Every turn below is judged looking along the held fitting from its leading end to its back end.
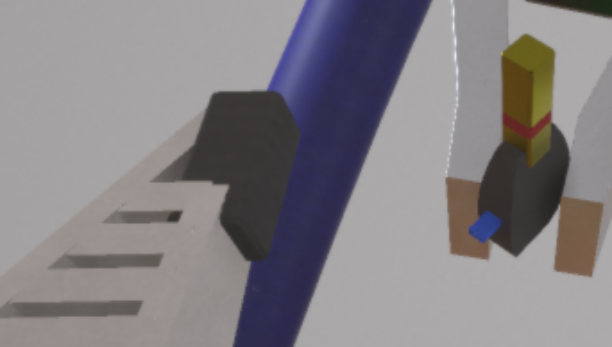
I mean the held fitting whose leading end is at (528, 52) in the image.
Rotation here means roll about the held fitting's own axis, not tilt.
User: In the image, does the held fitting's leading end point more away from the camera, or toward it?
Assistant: Toward
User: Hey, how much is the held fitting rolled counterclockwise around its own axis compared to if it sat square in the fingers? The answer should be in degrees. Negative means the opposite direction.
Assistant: -27.7
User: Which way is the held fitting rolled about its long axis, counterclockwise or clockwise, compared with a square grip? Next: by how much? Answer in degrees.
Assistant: 27.7 deg clockwise
